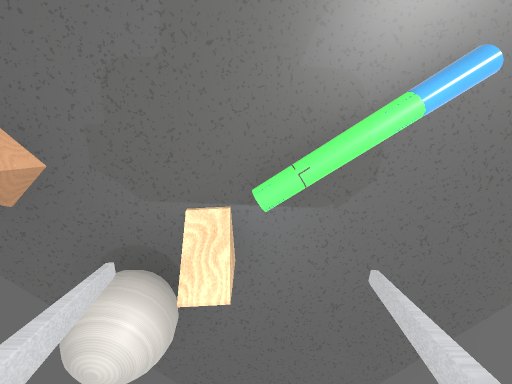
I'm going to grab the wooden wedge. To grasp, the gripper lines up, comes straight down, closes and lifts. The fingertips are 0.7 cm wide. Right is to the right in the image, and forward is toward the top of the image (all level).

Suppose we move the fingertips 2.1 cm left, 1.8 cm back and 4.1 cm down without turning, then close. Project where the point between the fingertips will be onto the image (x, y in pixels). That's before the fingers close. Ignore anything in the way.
(212, 254)

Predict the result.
It's held firmly, and lifts cleanly.

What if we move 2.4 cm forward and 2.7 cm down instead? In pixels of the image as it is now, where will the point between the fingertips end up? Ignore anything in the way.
(245, 196)
